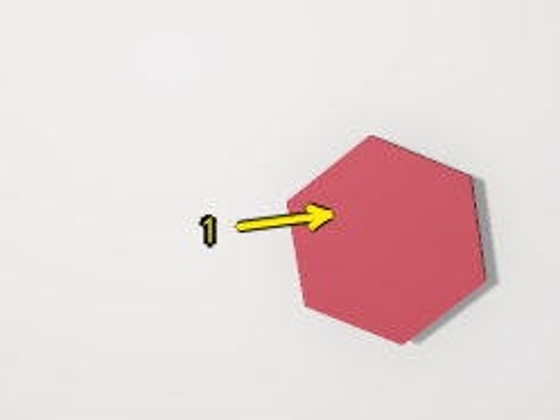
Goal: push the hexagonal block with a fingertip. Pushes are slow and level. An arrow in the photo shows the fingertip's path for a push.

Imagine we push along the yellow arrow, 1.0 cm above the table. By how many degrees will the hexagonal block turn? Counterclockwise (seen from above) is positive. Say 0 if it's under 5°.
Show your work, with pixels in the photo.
The push goes from (239, 226) to (328, 214).
In the photo, it goes mostly right.
The center of mass is at (389, 240).
The push's line passes above the center of mass.
Pushing right, above the center of mass, turns it clockwise.
Answer: -11
